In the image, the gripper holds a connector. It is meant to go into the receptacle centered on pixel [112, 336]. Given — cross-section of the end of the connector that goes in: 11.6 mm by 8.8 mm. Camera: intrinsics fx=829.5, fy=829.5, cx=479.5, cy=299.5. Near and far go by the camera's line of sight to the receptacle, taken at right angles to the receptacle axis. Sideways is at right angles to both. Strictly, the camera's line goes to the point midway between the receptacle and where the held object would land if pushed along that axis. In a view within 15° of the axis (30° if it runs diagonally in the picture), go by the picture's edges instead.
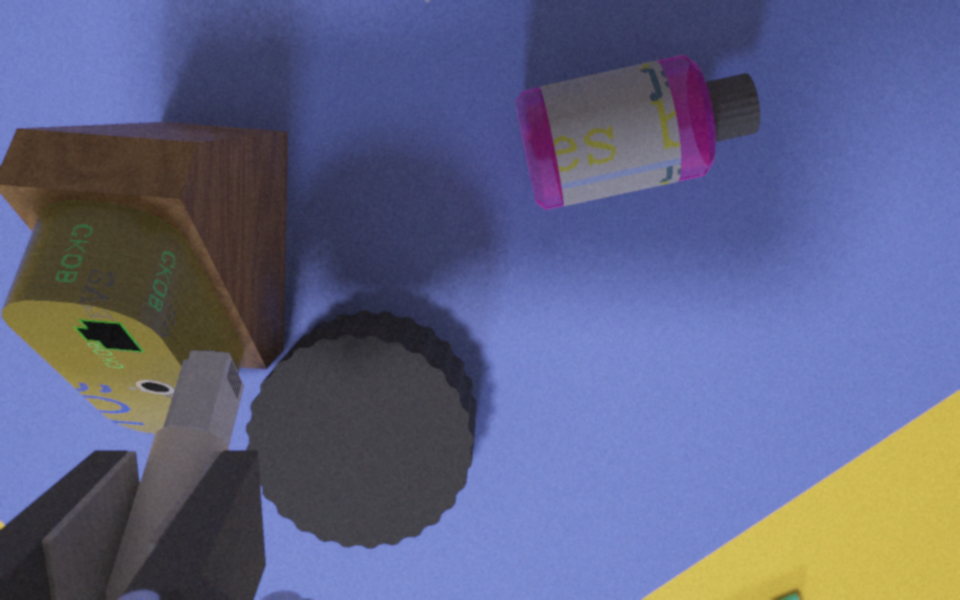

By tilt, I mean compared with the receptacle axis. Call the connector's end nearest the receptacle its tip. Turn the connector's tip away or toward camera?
toward
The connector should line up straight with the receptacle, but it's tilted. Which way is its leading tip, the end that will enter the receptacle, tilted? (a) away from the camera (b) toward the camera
a
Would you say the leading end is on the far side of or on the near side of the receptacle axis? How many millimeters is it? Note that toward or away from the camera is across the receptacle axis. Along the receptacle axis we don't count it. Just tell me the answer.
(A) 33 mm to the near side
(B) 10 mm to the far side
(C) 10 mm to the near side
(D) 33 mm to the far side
C
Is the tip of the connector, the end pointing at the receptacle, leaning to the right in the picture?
Yes
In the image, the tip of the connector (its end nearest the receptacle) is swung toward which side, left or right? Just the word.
right
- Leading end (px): (218, 367)
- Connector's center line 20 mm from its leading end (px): (189, 474)
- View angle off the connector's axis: 63°
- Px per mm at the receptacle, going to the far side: 2.0
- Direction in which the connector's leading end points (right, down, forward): [0.06, -0.82, 0.57]
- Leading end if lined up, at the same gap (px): (103, 363)
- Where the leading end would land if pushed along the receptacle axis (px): (225, 340)
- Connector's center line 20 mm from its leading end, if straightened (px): (191, 478)
